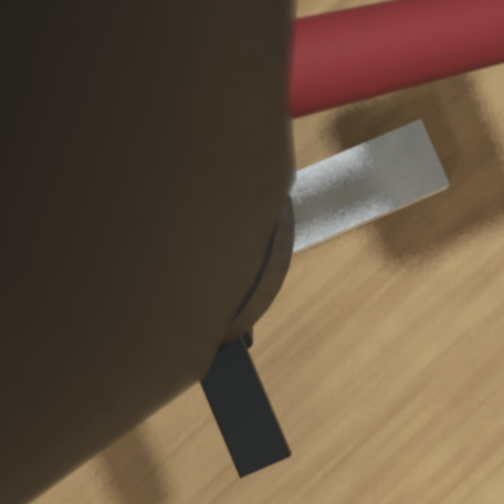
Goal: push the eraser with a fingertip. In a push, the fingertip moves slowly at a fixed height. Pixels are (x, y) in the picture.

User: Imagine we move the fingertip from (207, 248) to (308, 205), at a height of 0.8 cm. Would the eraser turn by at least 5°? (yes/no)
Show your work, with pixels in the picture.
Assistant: In the picture, it goes mostly right.
The center of mass is at (352, 189).
The push's line passes through the center of mass.
Pushing right, through the center of mass, slides it with almost no turn.
Answer: no
